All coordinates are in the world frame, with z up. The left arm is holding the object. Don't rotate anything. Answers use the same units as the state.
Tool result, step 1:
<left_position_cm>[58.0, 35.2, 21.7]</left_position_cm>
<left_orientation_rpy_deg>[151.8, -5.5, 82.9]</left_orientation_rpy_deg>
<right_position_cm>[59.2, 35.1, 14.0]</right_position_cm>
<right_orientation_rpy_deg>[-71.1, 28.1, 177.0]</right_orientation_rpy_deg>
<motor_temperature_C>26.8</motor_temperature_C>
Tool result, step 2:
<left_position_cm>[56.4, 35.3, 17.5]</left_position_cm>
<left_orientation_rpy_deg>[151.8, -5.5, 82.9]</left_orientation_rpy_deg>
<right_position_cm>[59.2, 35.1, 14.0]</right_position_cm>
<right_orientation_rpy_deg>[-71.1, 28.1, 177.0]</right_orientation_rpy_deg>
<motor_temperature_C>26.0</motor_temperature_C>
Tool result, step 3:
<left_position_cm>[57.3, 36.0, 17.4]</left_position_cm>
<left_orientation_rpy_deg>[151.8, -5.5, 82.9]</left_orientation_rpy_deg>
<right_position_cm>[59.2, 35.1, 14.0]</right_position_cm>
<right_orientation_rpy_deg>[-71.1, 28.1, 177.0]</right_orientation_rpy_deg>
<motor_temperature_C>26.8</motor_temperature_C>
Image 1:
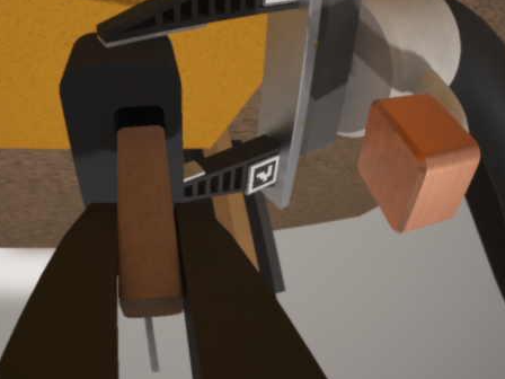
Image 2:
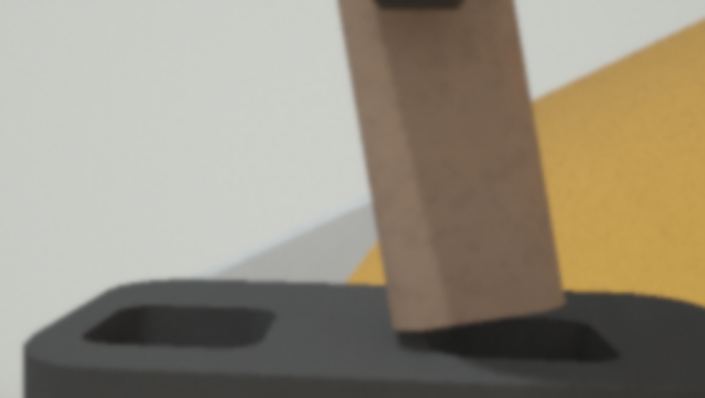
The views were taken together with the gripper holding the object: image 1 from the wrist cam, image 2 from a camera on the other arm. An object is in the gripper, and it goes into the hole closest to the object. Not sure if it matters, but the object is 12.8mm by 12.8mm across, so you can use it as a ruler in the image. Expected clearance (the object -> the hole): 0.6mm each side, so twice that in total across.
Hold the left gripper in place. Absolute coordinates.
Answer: [57.3, 36.0, 17.4]
